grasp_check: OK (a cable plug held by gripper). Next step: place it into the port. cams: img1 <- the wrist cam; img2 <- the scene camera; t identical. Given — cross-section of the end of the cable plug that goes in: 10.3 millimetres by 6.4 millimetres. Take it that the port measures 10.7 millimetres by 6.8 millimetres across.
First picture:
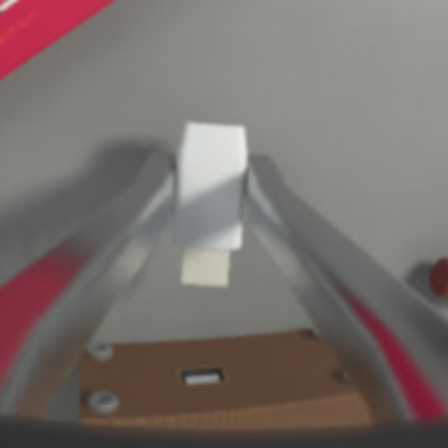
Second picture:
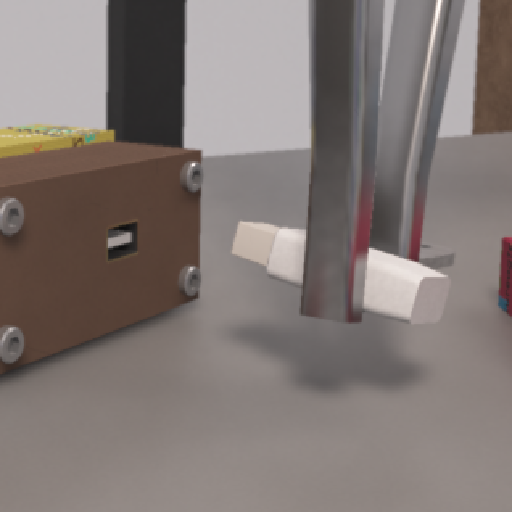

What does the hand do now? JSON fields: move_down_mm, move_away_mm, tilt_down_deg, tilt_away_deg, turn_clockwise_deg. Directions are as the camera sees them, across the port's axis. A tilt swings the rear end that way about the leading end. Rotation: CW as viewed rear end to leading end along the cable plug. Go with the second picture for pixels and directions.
{"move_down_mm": 4.5, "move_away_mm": 0.8, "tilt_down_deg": -9, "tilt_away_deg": 2, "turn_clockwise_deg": -10}
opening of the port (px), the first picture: [202, 375]
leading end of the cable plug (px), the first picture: [204, 281]
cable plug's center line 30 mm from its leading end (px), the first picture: [212, 153]
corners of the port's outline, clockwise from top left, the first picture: [179, 370], [220, 367], [225, 380], [182, 384]
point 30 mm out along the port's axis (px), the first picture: [202, 270]
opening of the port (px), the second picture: [122, 240]
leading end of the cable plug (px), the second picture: [248, 238]
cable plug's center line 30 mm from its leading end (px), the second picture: [394, 287]
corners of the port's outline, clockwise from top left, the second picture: [107, 228], [137, 221], [137, 252], [107, 261]
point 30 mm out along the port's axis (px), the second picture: [250, 262]
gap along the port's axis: 29.2 mm
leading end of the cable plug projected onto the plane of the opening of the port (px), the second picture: [124, 219]
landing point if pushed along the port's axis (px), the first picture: [203, 385]
